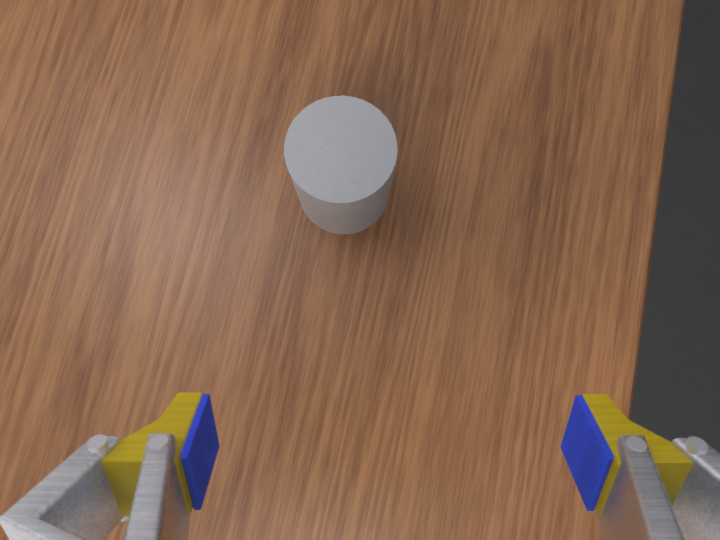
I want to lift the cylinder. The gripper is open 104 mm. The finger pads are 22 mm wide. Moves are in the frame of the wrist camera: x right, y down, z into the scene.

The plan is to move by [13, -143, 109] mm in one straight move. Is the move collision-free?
No

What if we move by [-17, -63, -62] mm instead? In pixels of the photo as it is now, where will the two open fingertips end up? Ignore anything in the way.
[13, 162] and [612, 165]

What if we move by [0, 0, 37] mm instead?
[243, 390] and [526, 391]

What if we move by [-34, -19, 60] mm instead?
[175, 332] and [427, 333]

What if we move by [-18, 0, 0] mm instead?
[153, 420] and [505, 421]

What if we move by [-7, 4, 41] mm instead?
[226, 397] and [503, 398]

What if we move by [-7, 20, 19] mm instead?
[211, 462] and [524, 463]

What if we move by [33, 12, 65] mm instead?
[337, 402] and [583, 403]

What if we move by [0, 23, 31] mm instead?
[239, 458] and [532, 459]
